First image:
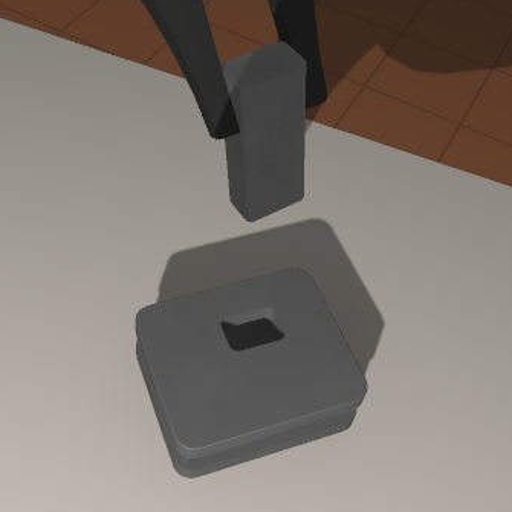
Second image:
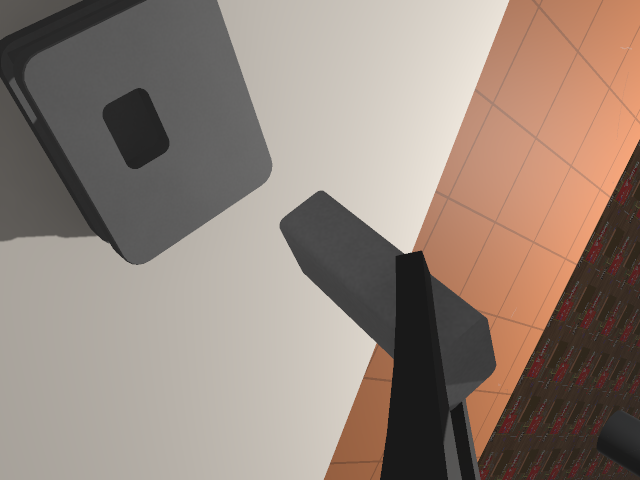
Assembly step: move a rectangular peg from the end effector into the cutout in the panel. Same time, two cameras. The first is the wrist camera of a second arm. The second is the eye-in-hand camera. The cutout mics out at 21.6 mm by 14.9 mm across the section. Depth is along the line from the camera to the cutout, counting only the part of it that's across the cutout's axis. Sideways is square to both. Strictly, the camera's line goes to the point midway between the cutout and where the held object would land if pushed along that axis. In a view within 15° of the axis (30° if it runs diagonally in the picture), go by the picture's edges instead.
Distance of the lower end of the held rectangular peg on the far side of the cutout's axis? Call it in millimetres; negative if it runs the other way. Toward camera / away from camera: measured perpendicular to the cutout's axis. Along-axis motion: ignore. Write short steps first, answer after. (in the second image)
The second image: tip at (313, 233), cutout at (137, 129)
The first image: tip at (266, 197), cutout at (252, 328)
Let g be the gap along the axis, d the offset away from the second image's camera, and s the offset downward in the second image
s ≈ 0.9 mm
In the second image it looks 41.6 mm out along the axis: 0.48 g + 0.88 d = 41.6
In the first image it looks 37.3 mm out along the axis: 0.53 g - 0.76 d + 0.38 s = 37.3
Solving: g = 77.2 mm, d = 5.2 mm
Answer: 5.2
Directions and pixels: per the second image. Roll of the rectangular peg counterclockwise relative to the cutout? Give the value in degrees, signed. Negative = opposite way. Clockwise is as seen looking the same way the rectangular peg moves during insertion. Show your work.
Across its tip, its midline runs from (291, 251) to (335, 216)
Matched to the cutout, that would run from (290, 248) to (336, 219)
So it's rolled about 9° counterclockwise
Answer: 9
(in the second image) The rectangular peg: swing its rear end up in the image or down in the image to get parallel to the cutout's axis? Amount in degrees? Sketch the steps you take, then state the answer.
Tip at (313, 233)
30 mm back along its center line: (406, 314)
If it were straight, that would be at (416, 292)
The difference has a component of 24.1 px down in the image
At about 5.46 px/mm, that's 24.1 / 5.46 = 4.4 mm
Its rear end leans asin(4.4 / 30) = 8° that way, so its tip points up in the image
Answer: 8 deg up
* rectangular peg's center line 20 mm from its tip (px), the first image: (264, 144)
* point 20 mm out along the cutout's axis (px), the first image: (258, 298)
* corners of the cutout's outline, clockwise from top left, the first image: (218, 319), (272, 305), (287, 337), (232, 353)
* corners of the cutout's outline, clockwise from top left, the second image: (98, 109), (144, 84), (172, 148), (130, 173)
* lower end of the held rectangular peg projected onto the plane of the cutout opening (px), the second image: (150, 140)
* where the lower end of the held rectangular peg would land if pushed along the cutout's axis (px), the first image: (242, 336)
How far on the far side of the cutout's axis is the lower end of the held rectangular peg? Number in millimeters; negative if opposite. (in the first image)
-4.3
